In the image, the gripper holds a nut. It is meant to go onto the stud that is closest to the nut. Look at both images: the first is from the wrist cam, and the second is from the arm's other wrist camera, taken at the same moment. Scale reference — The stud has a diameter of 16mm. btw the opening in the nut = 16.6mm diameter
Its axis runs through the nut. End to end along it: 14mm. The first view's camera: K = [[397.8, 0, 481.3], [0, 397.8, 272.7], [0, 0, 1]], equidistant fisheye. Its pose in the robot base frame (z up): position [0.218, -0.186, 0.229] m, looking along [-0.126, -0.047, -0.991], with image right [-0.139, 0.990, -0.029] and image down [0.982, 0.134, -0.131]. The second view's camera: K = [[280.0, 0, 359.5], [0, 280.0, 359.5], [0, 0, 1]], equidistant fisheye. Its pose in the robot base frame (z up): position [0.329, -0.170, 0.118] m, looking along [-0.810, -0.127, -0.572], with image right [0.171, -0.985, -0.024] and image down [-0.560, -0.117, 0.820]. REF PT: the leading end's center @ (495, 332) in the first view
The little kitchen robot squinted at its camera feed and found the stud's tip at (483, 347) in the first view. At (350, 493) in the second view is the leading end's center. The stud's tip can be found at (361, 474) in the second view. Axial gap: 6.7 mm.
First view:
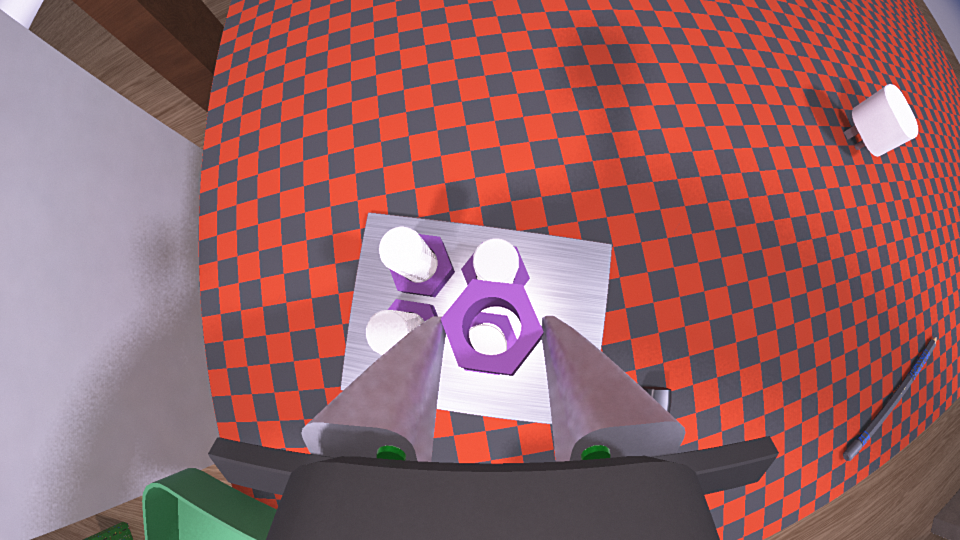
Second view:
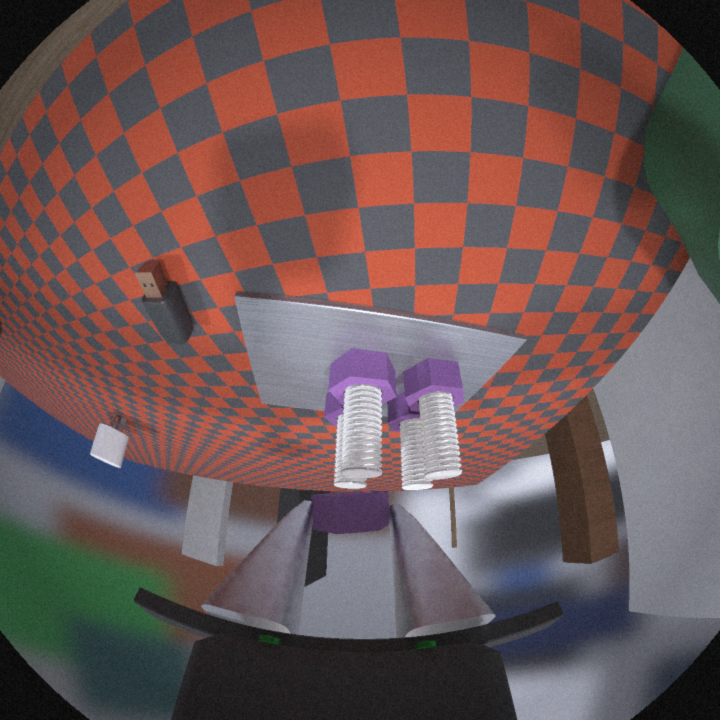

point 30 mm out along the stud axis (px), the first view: (481, 354)
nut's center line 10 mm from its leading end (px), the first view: (492, 327)
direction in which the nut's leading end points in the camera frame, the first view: [0.12, 0.30, 0.95]
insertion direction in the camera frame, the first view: [0.03, 0.13, 0.99]
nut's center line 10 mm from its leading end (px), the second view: (352, 518)
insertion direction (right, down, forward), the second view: [0.02, -0.82, 0.57]
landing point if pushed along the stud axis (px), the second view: (351, 476)
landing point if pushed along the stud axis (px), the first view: (495, 332)

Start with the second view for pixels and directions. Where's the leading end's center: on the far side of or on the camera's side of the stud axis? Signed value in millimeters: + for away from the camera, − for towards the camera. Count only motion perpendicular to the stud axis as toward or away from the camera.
5.0

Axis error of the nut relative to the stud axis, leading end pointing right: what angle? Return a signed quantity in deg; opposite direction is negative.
-5

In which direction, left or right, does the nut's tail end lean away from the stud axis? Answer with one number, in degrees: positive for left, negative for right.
-5

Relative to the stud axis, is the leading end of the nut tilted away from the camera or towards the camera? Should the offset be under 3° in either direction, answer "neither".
towards

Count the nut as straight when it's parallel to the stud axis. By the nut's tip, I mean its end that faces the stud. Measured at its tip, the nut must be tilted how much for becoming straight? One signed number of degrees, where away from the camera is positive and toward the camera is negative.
+10°
